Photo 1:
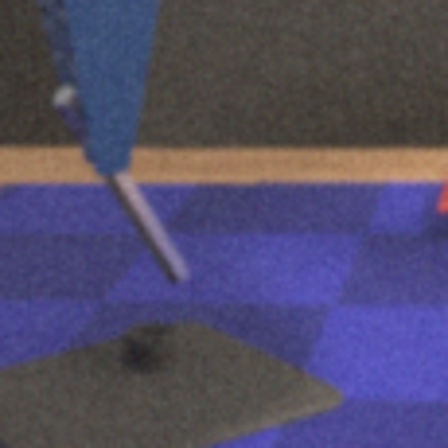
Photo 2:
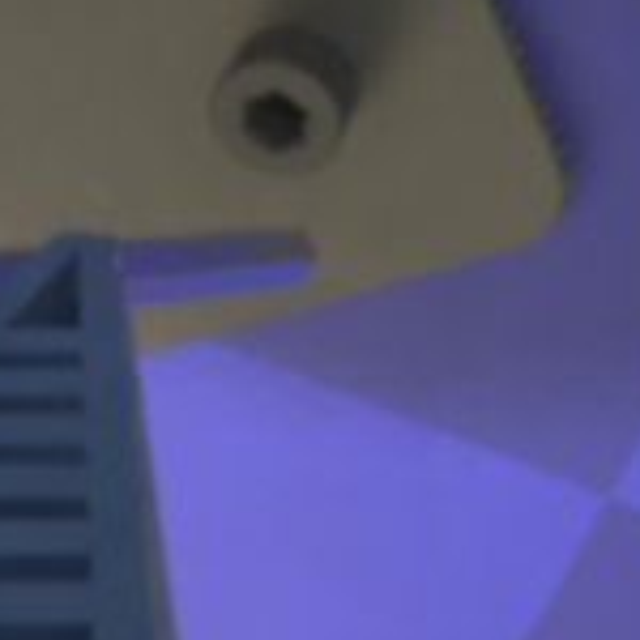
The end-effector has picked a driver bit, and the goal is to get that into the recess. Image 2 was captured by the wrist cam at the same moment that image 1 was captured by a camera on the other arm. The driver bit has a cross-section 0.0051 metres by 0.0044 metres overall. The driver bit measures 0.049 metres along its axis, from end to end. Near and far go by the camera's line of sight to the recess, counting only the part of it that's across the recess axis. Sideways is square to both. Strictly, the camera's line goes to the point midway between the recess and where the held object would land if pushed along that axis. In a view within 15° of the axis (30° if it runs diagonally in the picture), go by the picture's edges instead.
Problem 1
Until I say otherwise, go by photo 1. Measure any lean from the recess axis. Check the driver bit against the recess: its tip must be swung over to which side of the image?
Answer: Left
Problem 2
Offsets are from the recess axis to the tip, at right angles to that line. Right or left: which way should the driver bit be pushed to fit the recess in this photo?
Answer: It should be pushed to the left.
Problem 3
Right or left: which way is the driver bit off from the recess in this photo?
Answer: It's off to the right.
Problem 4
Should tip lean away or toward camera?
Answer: toward
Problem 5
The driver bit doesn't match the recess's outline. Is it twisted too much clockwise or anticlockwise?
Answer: clockwise
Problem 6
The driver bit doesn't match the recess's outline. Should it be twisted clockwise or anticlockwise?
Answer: anticlockwise
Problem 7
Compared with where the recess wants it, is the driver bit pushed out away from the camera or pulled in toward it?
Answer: Pushed out
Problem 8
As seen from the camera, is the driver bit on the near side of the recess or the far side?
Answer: far
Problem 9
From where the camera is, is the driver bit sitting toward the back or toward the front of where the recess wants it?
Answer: back
